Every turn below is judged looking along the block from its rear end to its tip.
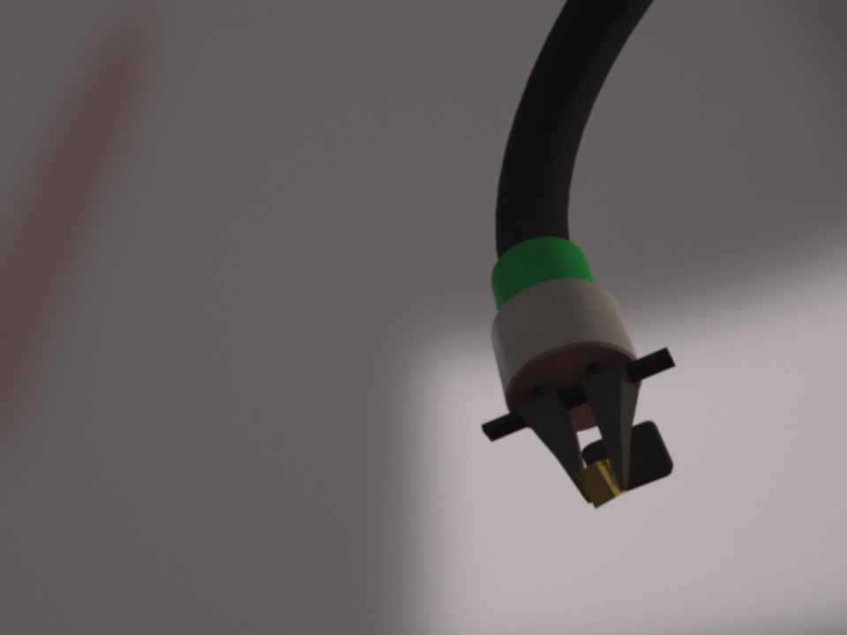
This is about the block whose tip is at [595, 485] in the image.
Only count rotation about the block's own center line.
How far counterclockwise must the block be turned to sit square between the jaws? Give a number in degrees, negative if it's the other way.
+8
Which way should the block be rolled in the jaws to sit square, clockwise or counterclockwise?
counterclockwise
